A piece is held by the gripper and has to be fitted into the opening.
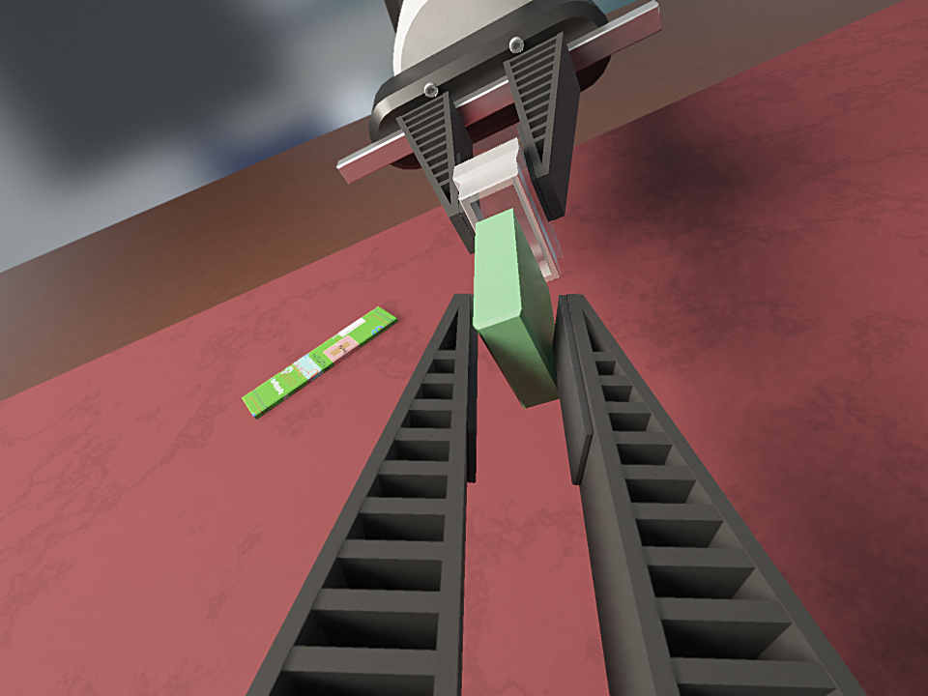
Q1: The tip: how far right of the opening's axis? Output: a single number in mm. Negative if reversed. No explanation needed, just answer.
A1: 0
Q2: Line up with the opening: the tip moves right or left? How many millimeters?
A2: 0 mm
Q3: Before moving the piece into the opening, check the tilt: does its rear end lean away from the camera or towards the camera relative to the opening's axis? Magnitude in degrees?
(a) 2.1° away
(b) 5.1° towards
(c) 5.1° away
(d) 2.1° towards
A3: c
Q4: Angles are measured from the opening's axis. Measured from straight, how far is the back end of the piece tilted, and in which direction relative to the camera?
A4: 5.1°, away from the camera
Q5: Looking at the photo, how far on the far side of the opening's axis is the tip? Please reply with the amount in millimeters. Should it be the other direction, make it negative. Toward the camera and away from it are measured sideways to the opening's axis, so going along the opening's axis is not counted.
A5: 0
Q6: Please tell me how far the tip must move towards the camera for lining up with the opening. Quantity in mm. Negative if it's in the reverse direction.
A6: 0
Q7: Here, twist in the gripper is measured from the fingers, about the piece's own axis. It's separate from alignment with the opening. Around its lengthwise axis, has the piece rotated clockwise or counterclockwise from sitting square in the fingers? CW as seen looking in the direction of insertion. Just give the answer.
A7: counterclockwise
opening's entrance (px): (512, 240)
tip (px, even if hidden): (514, 256)
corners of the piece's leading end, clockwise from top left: (480, 223), (510, 210), (545, 286), (516, 296)
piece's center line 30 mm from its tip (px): (520, 338)
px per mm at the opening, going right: 4.0
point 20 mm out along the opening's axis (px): (515, 279)
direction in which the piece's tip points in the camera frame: [0.03, -0.66, 0.75]
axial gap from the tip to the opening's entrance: 8 mm
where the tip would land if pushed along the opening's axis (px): (512, 240)
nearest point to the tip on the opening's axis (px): (513, 255)
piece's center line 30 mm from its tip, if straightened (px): (520, 327)
